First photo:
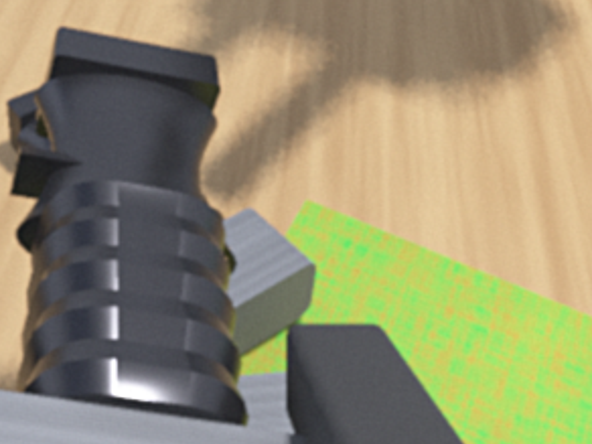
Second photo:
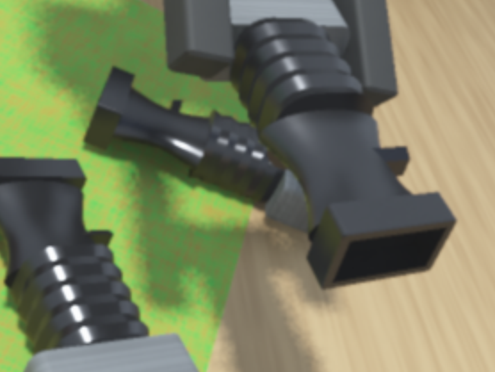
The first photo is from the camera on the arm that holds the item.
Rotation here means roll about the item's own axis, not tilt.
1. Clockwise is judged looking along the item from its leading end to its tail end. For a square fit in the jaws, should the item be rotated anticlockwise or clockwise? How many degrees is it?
clockwise, 13°
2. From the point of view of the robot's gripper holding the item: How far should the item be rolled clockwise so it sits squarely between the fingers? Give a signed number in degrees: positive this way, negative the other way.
-13
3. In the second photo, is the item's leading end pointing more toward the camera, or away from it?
toward
